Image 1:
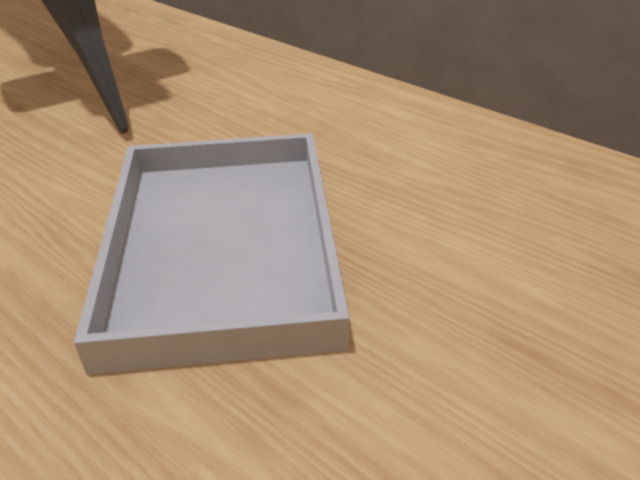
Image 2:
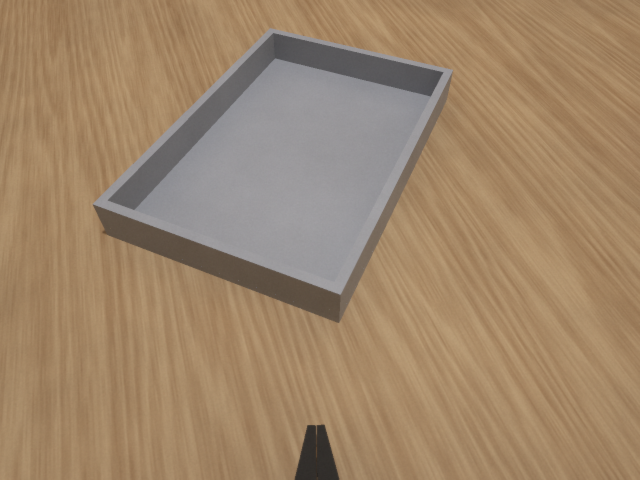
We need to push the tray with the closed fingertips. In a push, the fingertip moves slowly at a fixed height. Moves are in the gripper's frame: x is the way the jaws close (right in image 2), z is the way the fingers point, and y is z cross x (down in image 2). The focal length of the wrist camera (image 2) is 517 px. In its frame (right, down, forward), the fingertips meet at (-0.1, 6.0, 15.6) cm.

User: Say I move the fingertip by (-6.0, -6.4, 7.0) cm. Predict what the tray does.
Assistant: It slides, and turns clockwise by about 15° (seen from above).
